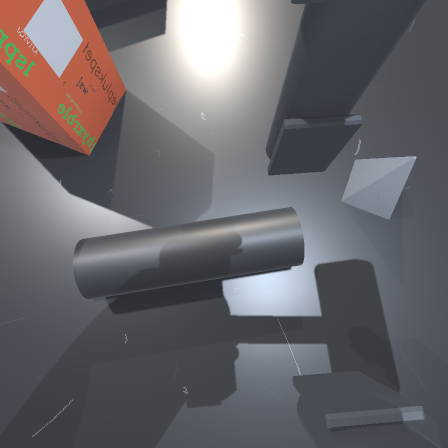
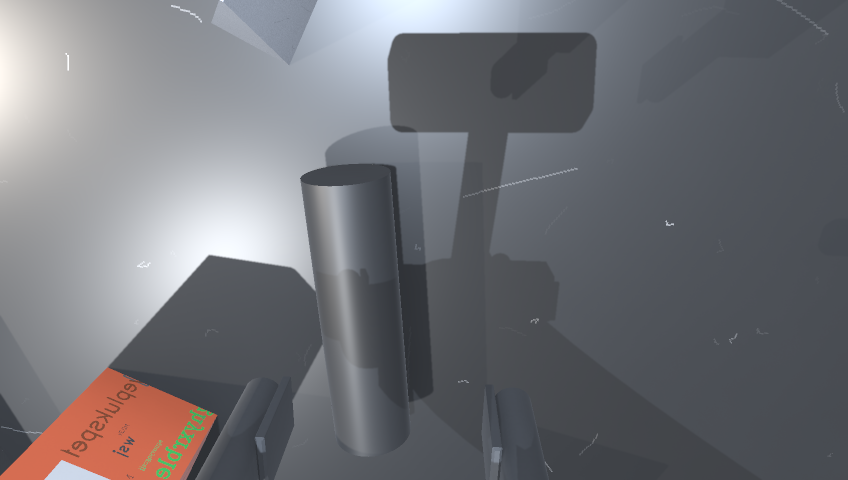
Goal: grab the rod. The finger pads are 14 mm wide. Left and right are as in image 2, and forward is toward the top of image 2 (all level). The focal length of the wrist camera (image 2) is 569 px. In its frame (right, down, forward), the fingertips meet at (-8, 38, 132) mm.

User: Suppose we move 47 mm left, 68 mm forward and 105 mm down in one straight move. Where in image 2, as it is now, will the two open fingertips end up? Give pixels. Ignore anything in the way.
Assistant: (220, 65) and (340, 68)

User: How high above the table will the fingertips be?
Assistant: 23 mm

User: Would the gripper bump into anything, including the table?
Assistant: No.
